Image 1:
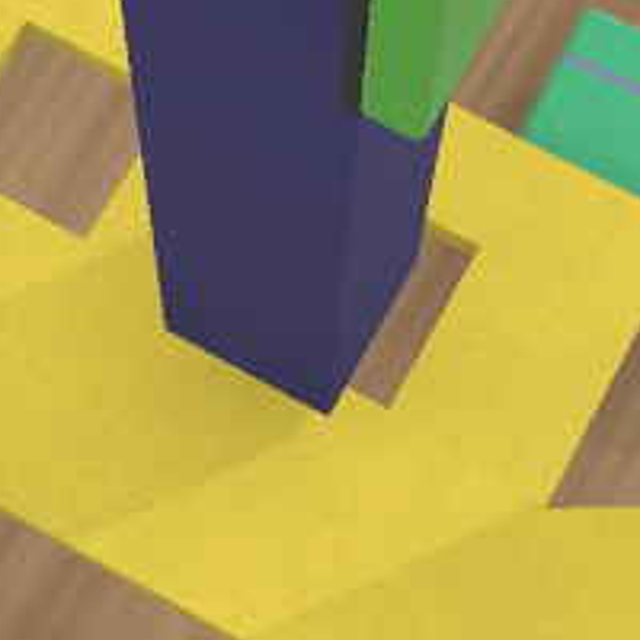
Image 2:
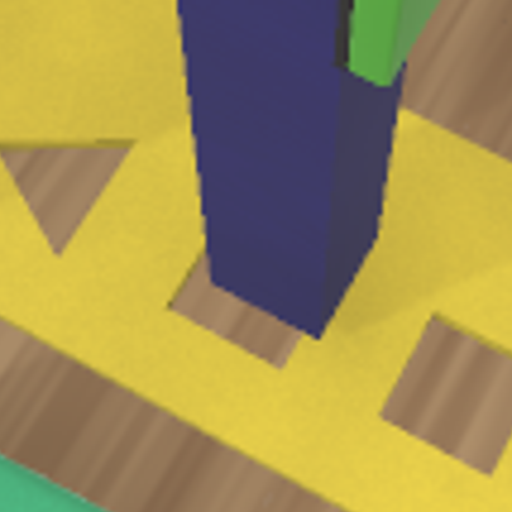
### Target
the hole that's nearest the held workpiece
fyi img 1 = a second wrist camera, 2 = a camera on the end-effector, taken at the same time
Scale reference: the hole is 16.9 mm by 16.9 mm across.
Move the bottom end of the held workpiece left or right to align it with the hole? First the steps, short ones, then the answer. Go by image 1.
Tip at [292, 297], hole at [348, 280]
Gap along the axis ≈ 1.6 mm
Pushed straight in, it lands at [291, 304]
Its miss has a component of 54.5 px left
Scale that way ≈ 11.71 px/mm
Offset = 54.5 / 11.71 = 4.7 mm
Final answer: Right
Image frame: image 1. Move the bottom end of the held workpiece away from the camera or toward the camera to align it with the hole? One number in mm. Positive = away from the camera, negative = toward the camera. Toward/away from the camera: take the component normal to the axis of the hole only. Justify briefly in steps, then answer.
Image 1: tip at [292, 297], hole at [348, 280]
Image 2: tip at [294, 262], hole at [256, 282]
Let g be the gap along the axis, d the offset away from image 1's camera, and s the offset to the right in image 1
s ≈ -4.7 mm
In image 1 it looks -1.9 mm out along the axis: 0.35 g + 0.94 d + 0.03 s = -1.9
In image 2 it looks 2.3 mm out along the axis: 0.32 g - 0.94 d + 0.12 s = 2.3
Solving: g = 1.6 mm, d = -2.5 mm
Final answer: 2.5
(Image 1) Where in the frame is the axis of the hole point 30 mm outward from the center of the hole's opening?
[363, 136]
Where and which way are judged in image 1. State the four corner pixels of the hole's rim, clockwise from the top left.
[309, 158], [480, 245], [388, 409], [213, 316]
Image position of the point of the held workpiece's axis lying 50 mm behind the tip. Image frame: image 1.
[301, 48]
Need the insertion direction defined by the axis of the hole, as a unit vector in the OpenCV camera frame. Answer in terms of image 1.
[-0.04, 0.39, 0.92]
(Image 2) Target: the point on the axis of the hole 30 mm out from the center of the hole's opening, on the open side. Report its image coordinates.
[252, 192]
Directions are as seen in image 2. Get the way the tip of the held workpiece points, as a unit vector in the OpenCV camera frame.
[-0.04, 0.45, 0.89]
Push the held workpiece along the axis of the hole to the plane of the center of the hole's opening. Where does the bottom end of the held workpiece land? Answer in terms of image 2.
[294, 266]
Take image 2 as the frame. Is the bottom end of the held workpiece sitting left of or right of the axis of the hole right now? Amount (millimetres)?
Right, 4.9 mm
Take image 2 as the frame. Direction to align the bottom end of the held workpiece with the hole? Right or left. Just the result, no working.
Left
